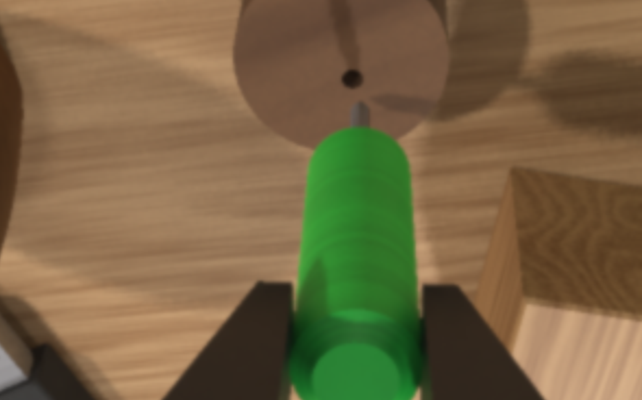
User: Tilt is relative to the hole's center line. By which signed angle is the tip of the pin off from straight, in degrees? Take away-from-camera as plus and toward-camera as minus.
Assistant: +9°
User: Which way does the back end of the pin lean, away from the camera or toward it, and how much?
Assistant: Toward the camera, 9 degrees.
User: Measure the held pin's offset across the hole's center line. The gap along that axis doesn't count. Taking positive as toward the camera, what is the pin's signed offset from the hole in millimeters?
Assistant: -2.1 mm
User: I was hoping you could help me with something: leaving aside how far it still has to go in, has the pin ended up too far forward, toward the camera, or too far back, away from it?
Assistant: back
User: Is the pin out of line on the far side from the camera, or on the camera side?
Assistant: On the far side from the camera, 2.1 mm.
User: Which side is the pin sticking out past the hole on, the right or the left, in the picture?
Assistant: right
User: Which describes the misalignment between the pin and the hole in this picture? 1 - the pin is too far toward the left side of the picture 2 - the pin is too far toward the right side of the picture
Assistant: 2
